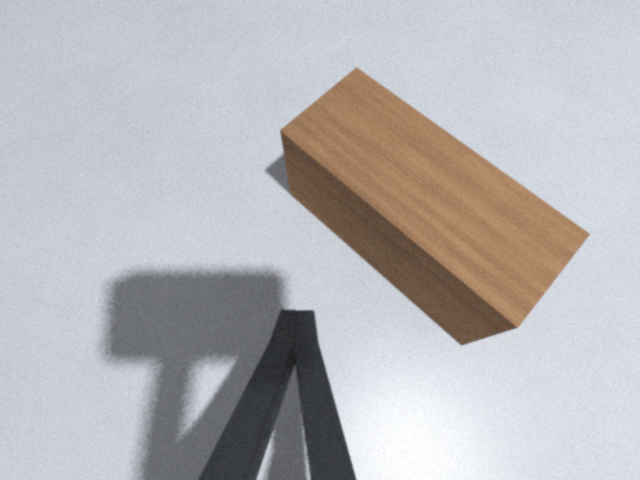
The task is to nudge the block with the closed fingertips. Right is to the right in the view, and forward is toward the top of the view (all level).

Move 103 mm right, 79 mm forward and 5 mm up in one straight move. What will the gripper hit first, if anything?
The block

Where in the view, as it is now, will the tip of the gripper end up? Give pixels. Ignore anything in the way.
[536, 138]
